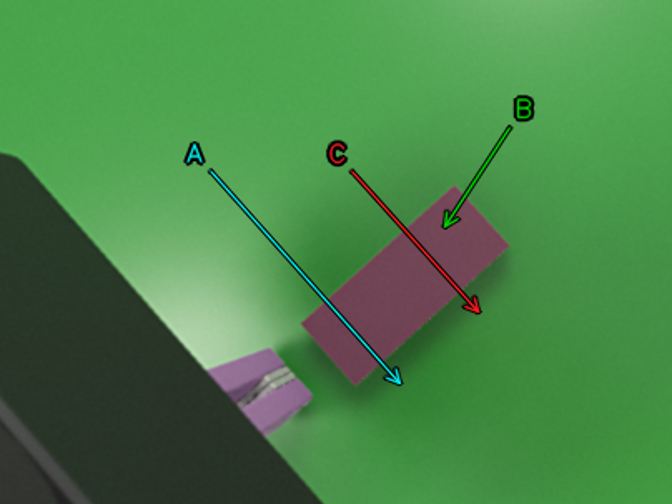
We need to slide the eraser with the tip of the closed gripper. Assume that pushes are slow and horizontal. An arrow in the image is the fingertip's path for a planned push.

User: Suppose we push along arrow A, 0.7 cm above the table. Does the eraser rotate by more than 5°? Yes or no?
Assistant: Yes
